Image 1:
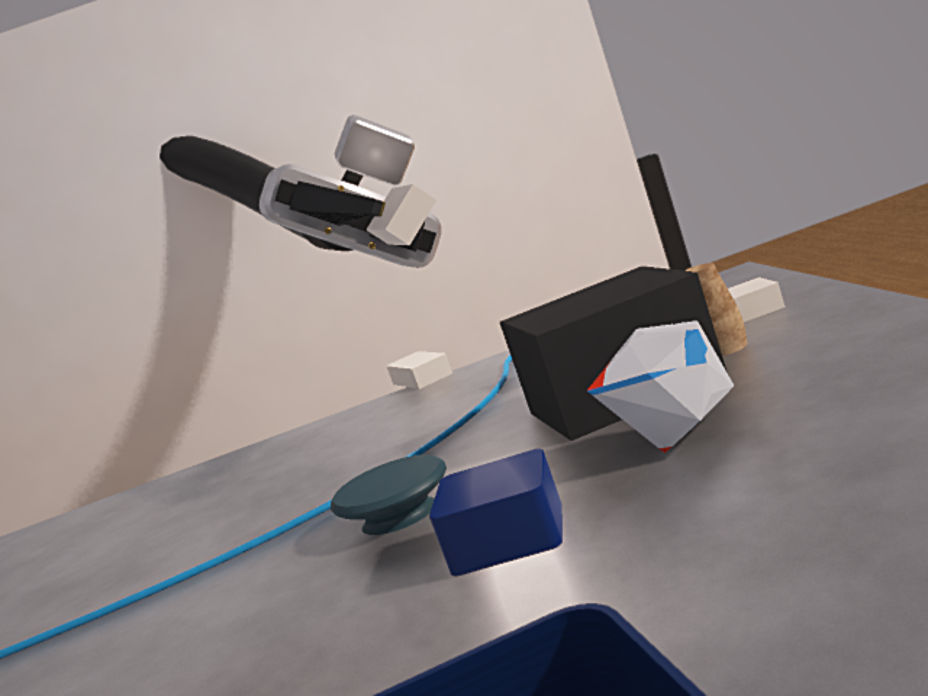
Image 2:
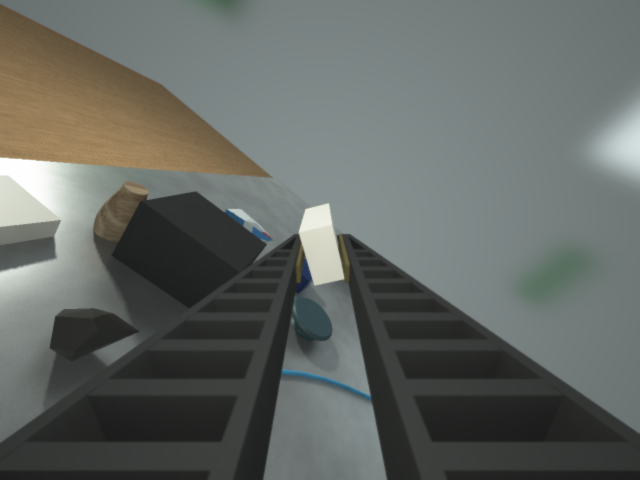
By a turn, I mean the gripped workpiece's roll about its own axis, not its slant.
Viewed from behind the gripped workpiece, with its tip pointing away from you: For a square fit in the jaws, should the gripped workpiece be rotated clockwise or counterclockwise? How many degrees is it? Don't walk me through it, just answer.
Clockwise, 14 deg
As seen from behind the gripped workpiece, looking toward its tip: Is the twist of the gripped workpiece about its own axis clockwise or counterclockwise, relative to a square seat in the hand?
Counterclockwise
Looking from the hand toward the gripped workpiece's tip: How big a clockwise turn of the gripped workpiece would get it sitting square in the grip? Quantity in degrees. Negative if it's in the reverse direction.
14
